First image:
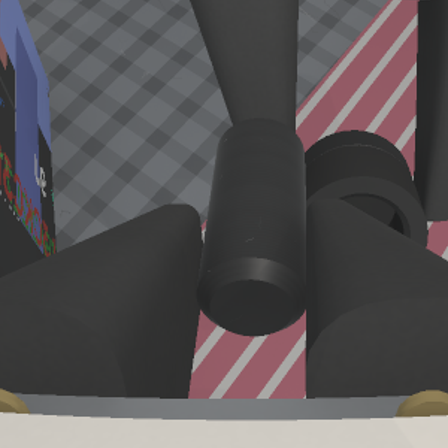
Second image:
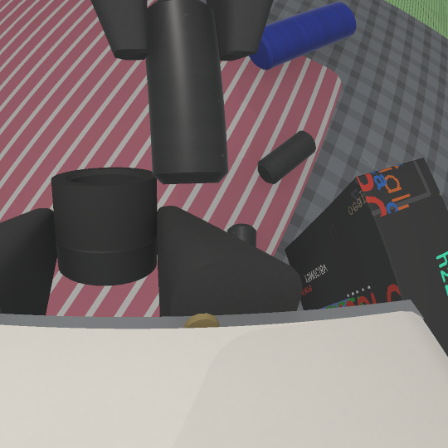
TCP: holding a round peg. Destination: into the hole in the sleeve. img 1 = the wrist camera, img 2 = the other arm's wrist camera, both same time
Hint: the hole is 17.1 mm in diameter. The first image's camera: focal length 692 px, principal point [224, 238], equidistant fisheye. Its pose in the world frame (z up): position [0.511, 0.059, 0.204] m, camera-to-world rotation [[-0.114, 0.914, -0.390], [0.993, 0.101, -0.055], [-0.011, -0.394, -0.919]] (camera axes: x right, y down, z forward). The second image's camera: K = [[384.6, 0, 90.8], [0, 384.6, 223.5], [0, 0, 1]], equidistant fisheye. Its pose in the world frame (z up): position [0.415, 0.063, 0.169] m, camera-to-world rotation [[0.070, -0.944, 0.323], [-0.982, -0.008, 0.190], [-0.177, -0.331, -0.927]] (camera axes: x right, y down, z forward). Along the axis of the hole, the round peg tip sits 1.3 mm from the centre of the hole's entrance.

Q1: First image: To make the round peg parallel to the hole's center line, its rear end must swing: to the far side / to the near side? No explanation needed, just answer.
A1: near side
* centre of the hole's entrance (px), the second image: [103, 175]
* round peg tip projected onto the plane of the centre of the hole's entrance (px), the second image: [190, 189]
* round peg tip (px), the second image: [190, 183]
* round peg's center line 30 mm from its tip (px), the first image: [254, 267]
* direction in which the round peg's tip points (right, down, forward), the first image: [0.07, -0.66, 0.74]
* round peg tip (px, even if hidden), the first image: [260, 149]
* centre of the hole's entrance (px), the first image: [360, 239]
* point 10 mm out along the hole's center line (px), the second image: [102, 135]
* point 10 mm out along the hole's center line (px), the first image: [364, 267]
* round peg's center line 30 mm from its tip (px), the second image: [180, 41]
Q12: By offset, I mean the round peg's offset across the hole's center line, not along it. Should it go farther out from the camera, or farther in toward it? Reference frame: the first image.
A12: Farther out from the camera, 19.7 mm.
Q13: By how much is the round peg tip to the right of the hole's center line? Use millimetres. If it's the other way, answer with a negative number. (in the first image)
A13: -17.6
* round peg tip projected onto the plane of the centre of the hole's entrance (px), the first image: [261, 146]
